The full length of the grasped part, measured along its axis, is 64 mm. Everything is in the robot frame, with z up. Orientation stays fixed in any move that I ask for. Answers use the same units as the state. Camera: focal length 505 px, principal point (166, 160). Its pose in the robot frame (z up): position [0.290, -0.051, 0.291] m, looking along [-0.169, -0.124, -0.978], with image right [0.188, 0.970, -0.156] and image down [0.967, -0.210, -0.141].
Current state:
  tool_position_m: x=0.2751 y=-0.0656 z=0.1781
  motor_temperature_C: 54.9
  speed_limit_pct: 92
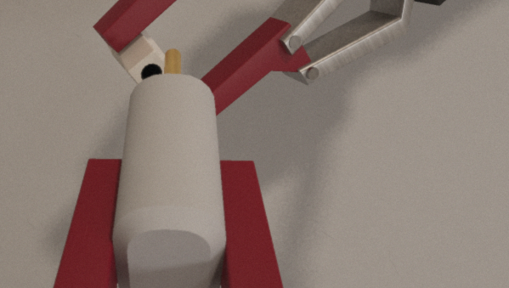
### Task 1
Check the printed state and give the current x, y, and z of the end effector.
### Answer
x=0.2751 y=-0.0656 z=0.1781
